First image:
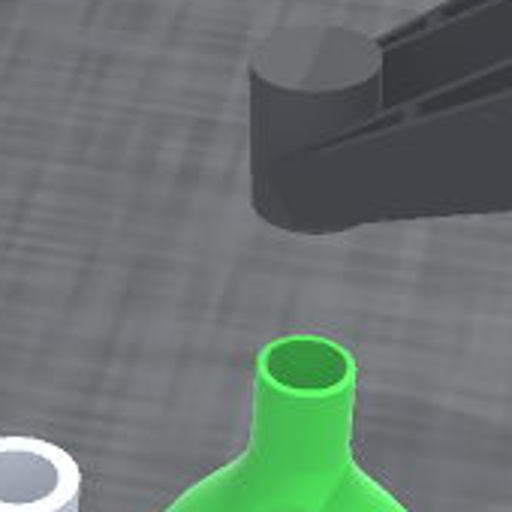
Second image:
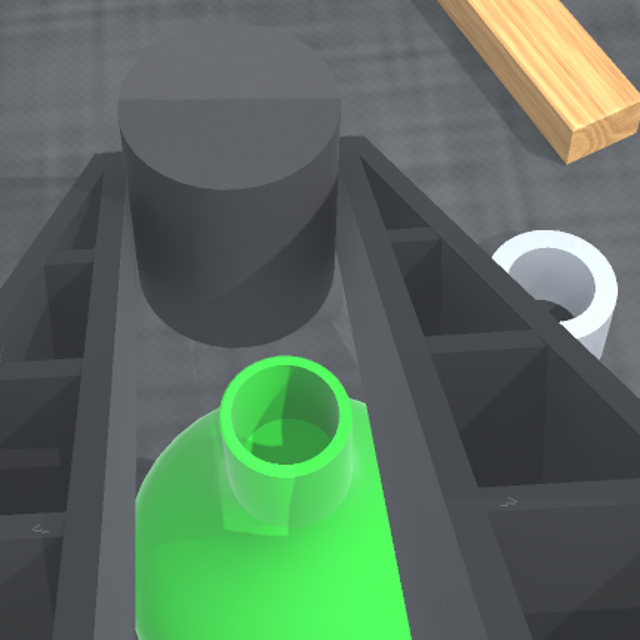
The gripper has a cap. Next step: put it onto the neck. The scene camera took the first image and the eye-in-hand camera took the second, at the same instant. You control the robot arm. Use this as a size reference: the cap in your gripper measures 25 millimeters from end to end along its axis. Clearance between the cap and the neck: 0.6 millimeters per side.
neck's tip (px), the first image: (306, 365)
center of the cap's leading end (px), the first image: (316, 200)
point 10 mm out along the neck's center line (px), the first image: (310, 315)
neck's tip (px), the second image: (284, 413)
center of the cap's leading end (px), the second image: (236, 266)
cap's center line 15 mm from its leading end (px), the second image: (231, 174)
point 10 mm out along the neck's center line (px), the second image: (281, 376)
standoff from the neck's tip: 35 mm
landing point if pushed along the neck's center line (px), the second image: (254, 416)
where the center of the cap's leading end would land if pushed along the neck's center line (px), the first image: (302, 378)
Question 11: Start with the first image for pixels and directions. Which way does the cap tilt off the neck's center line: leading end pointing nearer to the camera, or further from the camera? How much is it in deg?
2.9 deg nearer
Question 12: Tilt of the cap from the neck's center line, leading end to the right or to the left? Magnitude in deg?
4.0 deg right
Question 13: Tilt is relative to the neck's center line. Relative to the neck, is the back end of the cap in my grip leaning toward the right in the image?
No
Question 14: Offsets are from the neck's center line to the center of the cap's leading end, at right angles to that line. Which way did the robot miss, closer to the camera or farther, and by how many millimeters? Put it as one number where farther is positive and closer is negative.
-4 mm
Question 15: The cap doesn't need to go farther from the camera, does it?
Yes, it does.
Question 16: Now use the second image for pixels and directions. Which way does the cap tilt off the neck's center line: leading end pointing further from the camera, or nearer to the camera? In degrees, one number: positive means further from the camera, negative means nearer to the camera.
-4.3
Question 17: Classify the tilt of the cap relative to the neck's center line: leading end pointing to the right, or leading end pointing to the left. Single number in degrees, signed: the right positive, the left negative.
-2.5
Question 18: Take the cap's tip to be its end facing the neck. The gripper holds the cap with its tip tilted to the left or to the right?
The tip is tilted to the left.
